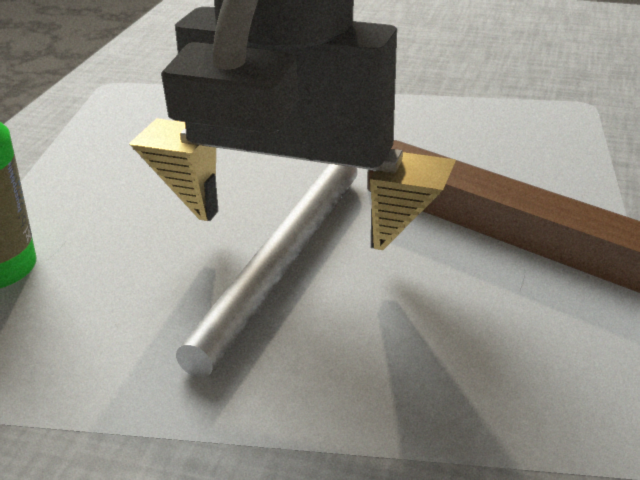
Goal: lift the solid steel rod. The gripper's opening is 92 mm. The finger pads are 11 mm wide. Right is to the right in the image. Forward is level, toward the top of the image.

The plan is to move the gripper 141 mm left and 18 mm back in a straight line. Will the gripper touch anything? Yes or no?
Yes
